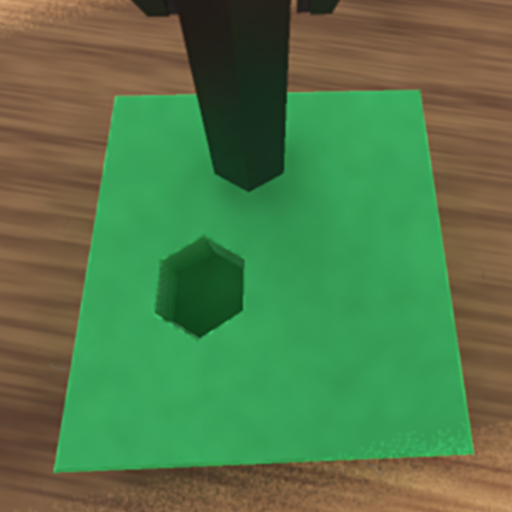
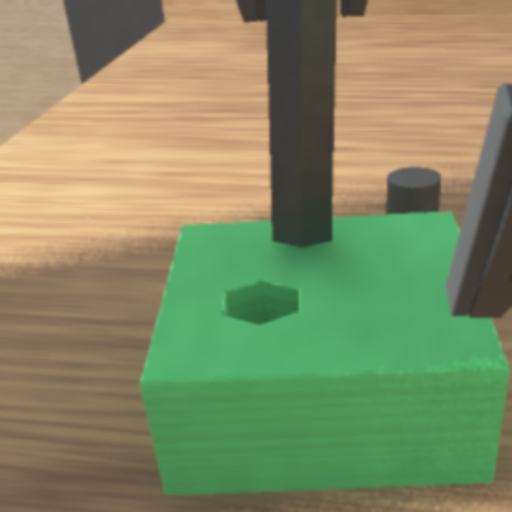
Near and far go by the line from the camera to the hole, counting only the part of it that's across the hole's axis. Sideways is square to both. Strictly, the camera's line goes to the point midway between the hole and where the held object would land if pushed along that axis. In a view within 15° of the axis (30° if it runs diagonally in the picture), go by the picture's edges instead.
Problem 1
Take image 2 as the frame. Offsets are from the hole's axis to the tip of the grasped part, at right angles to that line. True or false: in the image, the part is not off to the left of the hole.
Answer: True
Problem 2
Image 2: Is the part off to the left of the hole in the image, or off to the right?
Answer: It's off to the right.
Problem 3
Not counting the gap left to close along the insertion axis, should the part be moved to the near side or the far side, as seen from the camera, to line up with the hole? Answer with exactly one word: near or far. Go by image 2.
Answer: near
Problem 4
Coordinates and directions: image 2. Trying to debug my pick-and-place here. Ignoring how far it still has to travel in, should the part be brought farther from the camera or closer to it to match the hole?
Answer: Closer
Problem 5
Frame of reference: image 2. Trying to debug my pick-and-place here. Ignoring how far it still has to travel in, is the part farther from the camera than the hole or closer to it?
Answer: Farther
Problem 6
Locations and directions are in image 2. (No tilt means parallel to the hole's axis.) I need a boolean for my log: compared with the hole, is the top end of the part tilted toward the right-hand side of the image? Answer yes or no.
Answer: yes
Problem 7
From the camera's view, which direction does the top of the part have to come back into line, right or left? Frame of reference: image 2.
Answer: Left
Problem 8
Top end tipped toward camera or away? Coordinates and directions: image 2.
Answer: away
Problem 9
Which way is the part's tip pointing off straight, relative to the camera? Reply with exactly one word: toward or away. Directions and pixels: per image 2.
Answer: toward
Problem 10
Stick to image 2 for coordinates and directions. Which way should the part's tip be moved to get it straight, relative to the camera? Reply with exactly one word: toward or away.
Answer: away
